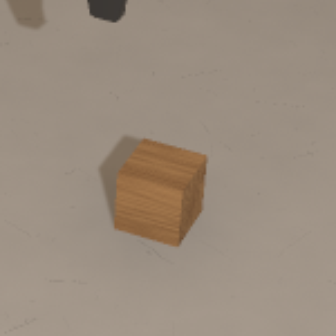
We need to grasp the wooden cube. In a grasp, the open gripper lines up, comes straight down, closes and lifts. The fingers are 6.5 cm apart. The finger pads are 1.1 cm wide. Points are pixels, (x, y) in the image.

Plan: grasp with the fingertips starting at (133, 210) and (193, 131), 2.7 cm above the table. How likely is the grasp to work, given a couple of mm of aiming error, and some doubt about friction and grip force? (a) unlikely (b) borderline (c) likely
b
